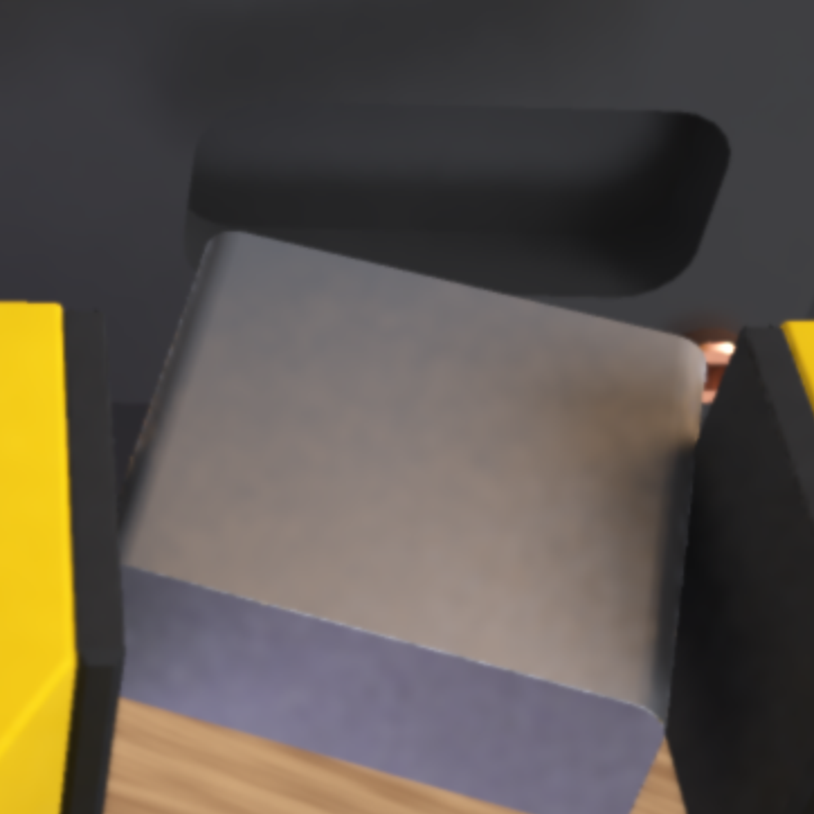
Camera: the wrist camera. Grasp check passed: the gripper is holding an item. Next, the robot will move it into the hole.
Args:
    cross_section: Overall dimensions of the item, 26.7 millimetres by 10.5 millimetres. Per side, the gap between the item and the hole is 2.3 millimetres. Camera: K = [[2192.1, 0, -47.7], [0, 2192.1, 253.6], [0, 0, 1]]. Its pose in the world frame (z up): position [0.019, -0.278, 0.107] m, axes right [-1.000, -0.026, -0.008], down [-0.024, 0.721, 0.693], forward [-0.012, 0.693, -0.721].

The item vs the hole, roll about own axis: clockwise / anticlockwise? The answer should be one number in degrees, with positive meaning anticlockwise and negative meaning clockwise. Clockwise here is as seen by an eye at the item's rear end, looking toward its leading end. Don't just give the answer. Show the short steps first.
Across its leading end, its midline runs from [199, 291] to [688, 411]
Matched to the hole, that would run from [199, 291] to [688, 411]
So it's rolled about 0°
So: 0
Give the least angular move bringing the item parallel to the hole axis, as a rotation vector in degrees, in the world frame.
[1, -18, 0]
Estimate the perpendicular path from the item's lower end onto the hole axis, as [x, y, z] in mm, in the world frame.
[-3.2, 1.7, 0.0]
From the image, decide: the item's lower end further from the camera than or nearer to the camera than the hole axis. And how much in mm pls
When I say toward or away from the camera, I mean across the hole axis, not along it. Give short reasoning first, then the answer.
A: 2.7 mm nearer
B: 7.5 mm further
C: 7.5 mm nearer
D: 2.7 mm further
Leading end at [438, 350], hole at [450, 203]
Gap along the axis ≈ 13.8 mm
Pushed straight in, it lands at [402, 180]
Its miss has a component of 32.8 px nearer to the camera
Scale that way ≈ 12.29 px/mm
Offset = 32.8 / 12.29 = 2.7 mm
So: A
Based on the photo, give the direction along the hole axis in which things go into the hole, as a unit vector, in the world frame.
[0.00, 0.00, -1.00]
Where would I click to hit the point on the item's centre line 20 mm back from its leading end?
[371, 639]
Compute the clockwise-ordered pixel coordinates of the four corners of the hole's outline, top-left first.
[201, 99], [747, 112], [680, 299], [176, 287]
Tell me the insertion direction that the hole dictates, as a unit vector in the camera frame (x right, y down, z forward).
[0.01, -0.69, 0.72]
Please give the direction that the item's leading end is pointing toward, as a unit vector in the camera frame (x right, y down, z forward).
[0.31, -0.66, 0.68]
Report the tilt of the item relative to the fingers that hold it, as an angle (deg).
18 degrees
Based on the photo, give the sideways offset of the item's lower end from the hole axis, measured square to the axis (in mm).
3.6 mm
